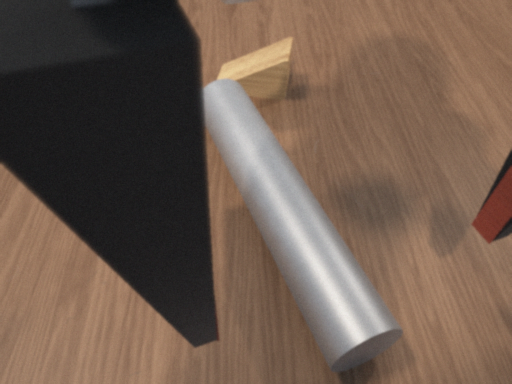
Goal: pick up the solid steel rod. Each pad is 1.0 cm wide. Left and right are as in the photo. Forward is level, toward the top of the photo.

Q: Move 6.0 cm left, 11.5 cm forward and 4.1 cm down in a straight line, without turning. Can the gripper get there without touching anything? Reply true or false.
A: true
